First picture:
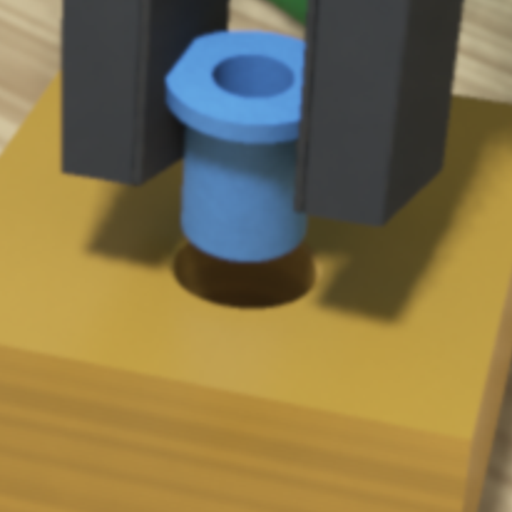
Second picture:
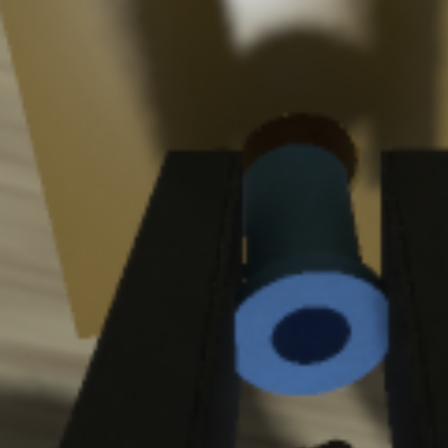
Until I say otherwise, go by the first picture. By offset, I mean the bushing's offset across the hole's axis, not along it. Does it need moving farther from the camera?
No.

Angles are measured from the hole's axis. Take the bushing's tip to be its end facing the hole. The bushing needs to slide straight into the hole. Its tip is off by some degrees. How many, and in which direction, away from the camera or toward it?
4 degrees, away from the camera.

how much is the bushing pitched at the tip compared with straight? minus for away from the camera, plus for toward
-4°
